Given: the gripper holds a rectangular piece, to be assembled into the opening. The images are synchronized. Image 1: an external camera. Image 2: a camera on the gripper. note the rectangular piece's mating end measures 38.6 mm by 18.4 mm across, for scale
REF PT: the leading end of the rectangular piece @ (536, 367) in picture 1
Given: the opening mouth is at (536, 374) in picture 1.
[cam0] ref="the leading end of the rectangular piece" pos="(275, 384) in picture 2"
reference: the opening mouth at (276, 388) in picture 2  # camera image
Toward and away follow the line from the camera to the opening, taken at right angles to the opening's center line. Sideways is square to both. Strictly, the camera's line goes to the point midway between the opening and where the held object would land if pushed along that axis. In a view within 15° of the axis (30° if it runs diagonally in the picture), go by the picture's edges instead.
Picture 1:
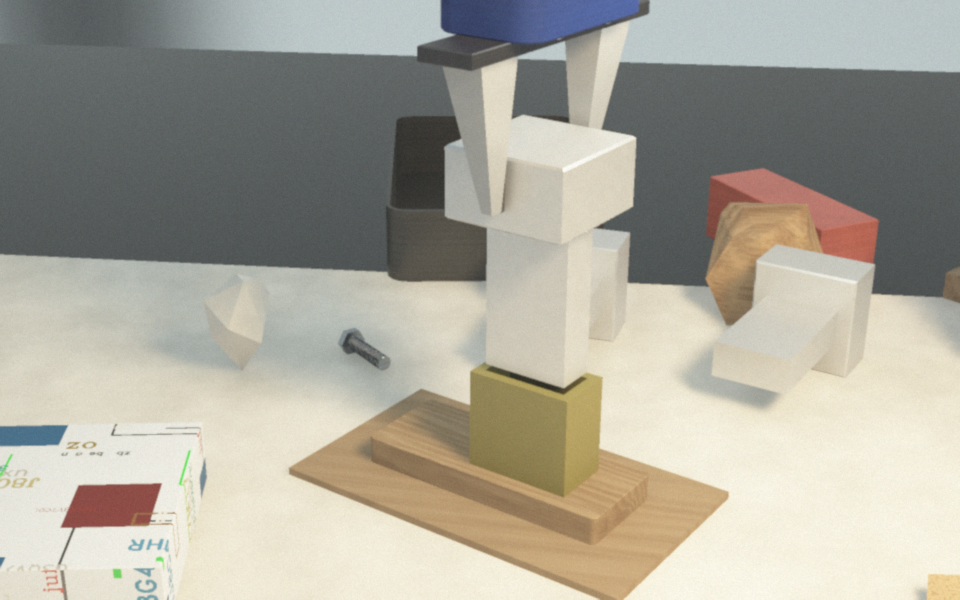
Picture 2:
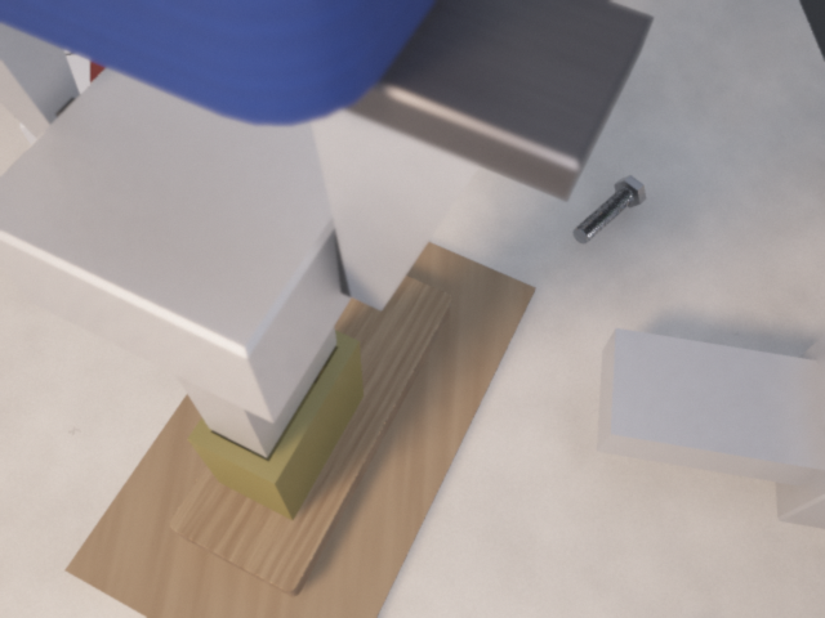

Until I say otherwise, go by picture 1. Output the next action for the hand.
It's lined up and straight, so guide it straight in.
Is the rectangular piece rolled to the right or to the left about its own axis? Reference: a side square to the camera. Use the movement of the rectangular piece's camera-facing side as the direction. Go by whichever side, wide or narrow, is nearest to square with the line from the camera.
left
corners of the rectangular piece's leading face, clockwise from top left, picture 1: (486, 363), (510, 348), (587, 371), (563, 388)
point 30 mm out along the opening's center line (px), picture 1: (537, 308)
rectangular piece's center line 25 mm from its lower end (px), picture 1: (537, 313)
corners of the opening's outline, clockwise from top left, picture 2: (283, 321), (338, 347), (268, 461), (210, 432)
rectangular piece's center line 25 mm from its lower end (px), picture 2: (261, 346)
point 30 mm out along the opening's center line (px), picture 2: (261, 343)
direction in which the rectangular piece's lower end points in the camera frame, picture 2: [-0.04, 0.47, 0.88]
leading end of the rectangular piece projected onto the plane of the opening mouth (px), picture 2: (276, 388)
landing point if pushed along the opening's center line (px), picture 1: (536, 374)
